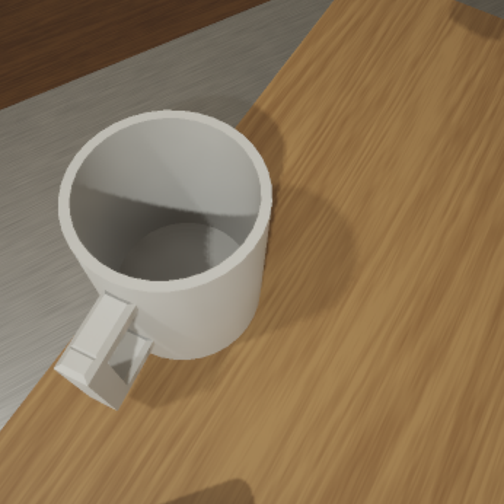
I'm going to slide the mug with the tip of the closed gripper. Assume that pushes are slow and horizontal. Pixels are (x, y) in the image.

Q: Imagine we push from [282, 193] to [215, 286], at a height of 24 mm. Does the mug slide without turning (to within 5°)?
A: No
